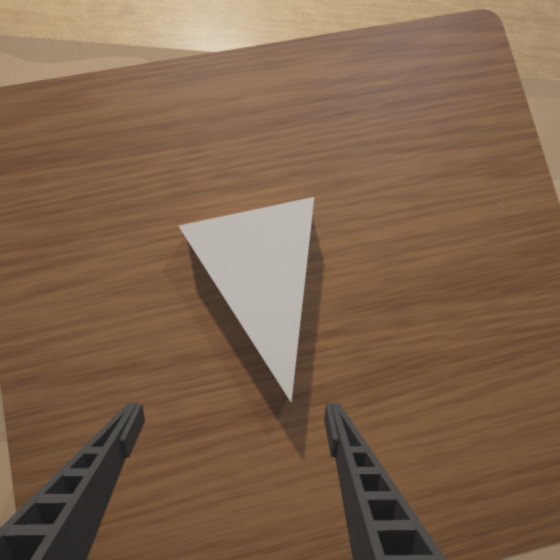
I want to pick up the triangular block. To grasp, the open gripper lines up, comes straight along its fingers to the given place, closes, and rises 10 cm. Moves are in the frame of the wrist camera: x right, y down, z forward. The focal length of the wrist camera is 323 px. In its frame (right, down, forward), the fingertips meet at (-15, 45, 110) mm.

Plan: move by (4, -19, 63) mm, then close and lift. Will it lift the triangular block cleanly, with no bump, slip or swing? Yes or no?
Yes

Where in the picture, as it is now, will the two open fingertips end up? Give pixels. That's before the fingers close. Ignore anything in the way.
(201, 326) and (316, 328)
